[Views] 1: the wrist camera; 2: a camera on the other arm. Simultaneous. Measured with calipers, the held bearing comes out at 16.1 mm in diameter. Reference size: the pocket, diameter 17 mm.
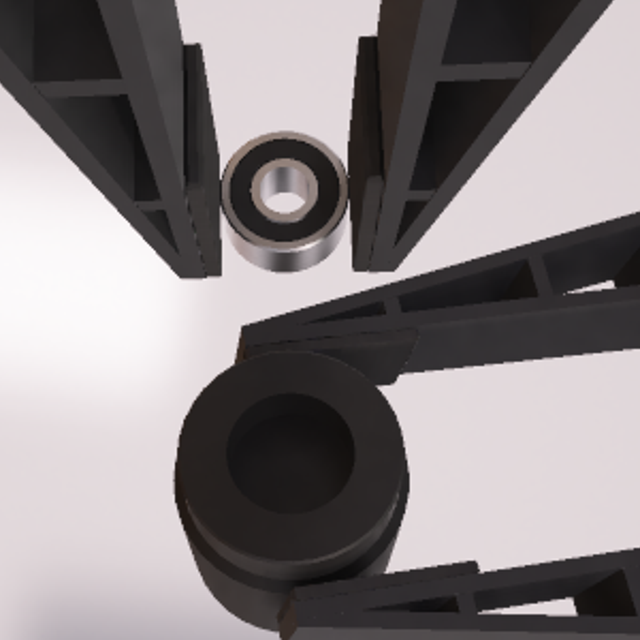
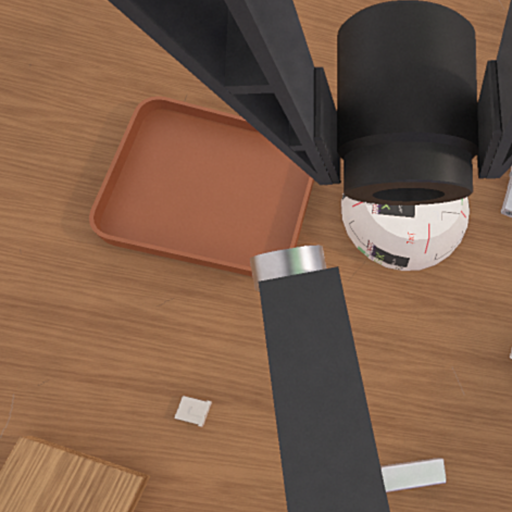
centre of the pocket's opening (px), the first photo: (290, 452)
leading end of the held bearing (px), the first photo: (285, 214)
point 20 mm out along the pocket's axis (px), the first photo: (289, 389)
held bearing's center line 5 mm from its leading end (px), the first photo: (284, 197)
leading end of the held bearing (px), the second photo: (286, 252)
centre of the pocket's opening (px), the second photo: (408, 195)
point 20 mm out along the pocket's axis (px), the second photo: (409, 280)
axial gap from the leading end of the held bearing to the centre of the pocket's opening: 13 mm
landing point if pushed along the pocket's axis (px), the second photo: (286, 193)
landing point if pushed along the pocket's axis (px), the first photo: (286, 267)
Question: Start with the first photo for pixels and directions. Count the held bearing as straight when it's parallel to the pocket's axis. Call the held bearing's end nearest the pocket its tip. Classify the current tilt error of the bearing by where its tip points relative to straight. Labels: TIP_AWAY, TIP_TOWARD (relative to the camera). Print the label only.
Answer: TIP_AWAY
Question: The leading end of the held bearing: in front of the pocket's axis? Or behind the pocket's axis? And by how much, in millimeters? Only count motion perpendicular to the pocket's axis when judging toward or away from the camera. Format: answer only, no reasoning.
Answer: behind, 28 mm
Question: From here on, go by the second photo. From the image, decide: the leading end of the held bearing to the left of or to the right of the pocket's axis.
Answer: left
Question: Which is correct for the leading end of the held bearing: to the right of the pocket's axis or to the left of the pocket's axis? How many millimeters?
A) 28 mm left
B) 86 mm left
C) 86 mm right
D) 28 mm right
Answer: A
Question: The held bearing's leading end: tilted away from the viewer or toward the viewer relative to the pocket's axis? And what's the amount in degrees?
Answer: toward, 1°
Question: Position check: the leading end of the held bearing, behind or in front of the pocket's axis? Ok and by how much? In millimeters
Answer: in front, 1 mm
